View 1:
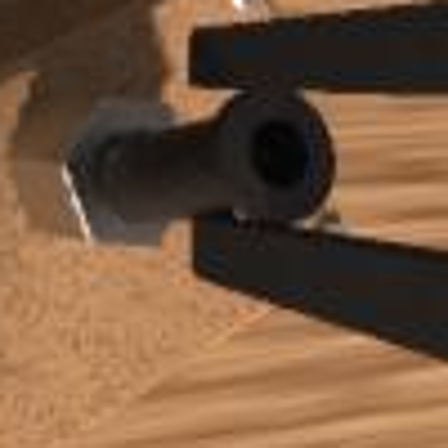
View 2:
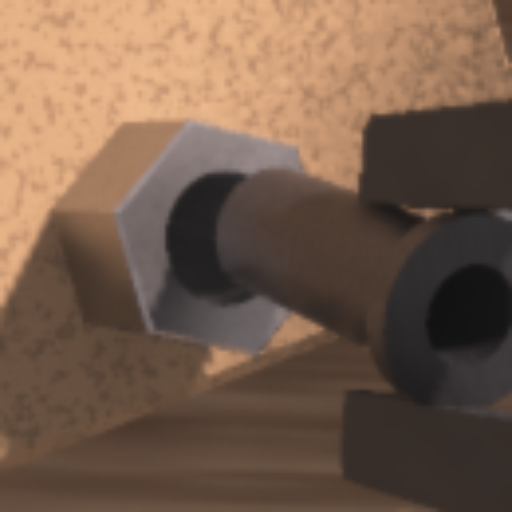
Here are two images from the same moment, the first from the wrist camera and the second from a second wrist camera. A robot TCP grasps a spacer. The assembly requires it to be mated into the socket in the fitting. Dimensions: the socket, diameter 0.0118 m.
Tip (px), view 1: (137, 182)
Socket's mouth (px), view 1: (132, 171)
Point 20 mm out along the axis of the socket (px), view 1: (240, 185)
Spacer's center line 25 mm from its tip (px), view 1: (267, 155)
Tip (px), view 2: (272, 230)
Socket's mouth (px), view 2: (226, 238)
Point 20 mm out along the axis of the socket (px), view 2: (353, 246)
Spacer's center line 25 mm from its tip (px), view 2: (455, 308)
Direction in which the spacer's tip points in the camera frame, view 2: [-0.34, -0.18, 0.92]
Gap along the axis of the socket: 4 mm
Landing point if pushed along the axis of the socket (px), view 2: (249, 229)
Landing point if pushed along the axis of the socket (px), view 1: (118, 180)
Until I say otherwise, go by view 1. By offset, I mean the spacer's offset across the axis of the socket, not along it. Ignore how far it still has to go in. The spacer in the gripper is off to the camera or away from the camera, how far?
To the camera, 2 mm.
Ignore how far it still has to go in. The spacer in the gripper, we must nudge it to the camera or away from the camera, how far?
Away from the camera, 2 mm.
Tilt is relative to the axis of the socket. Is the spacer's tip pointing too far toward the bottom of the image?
Yes
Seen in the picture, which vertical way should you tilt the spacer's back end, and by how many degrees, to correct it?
Down, 11°
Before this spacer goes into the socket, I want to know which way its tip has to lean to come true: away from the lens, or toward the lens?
Toward the lens
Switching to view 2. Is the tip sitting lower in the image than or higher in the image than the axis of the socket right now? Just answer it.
Higher
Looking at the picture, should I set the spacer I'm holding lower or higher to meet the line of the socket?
lower
